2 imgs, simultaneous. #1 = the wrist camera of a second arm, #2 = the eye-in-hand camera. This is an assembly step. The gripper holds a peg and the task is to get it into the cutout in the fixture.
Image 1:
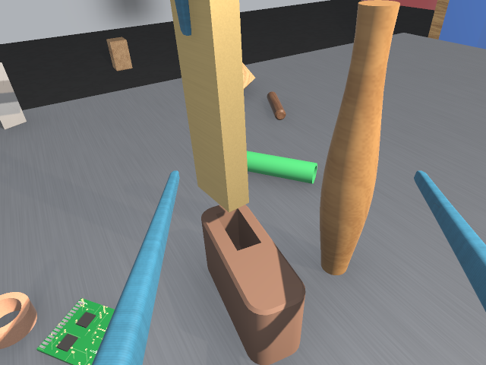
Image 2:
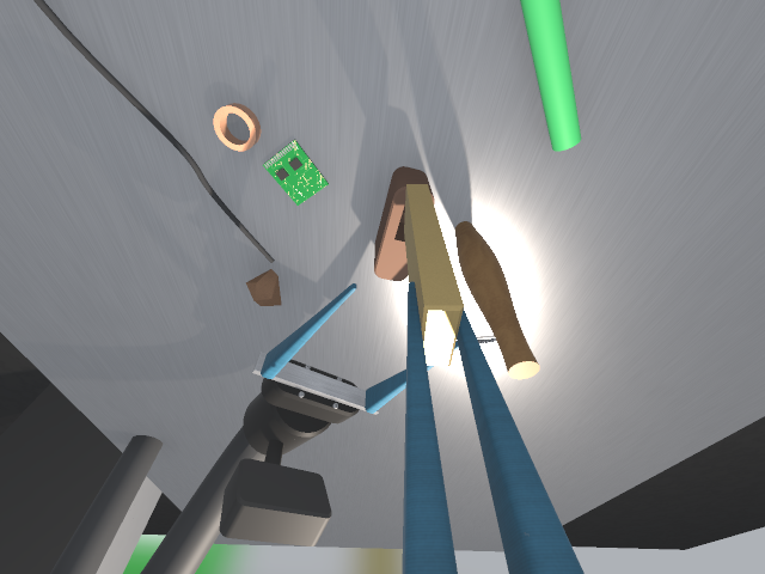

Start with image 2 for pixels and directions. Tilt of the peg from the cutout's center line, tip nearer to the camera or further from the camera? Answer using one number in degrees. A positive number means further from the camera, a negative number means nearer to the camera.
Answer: 0.9
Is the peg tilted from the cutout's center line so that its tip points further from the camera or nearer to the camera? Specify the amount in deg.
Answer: Further, 0.9°
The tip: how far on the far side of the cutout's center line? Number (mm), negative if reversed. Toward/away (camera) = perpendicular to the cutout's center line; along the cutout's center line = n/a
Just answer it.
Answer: -15.3
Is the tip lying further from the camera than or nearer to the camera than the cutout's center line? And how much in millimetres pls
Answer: Nearer, 15.3 mm
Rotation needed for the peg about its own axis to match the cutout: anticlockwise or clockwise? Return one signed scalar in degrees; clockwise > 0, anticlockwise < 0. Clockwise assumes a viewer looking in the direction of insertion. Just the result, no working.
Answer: 13.4
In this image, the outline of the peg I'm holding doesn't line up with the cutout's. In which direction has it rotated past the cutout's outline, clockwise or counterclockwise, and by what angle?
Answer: Counterclockwise, 13.4°.
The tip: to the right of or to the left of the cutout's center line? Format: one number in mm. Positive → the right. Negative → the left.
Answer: 5.6
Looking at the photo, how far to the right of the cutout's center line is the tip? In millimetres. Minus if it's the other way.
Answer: 5.6
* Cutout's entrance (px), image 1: [237, 227]
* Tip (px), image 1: [222, 195]
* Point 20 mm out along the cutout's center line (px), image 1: [235, 198]
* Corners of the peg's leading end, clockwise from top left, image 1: [200, 188], [216, 181], [246, 204], [229, 212]
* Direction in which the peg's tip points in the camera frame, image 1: [0.05, 0.82, 0.57]
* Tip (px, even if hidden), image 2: [415, 207]
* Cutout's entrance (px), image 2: [409, 222]
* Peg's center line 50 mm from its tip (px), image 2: [422, 247]
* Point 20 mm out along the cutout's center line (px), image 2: [411, 236]
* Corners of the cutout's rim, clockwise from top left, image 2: [406, 199], [425, 203], [411, 243], [394, 239]
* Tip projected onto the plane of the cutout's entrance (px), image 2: [413, 200]
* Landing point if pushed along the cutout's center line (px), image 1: [223, 211]
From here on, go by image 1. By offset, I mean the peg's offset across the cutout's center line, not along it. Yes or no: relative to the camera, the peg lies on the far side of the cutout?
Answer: Yes
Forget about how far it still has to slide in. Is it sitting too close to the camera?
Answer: No
